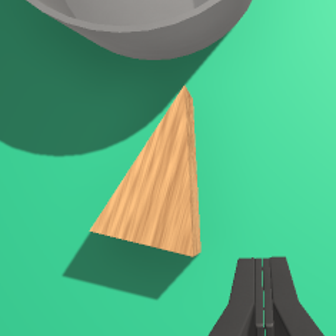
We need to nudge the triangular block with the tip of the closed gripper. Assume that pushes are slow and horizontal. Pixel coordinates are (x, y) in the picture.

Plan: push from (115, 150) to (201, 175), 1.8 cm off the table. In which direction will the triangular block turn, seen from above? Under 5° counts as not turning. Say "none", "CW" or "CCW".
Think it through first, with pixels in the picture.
In the picture, it goes mostly right.
The center of mass is at (162, 190).
The push's line passes above the center of mass.
Pushing right, above the center of mass, turns it clockwise.
Answer: CW
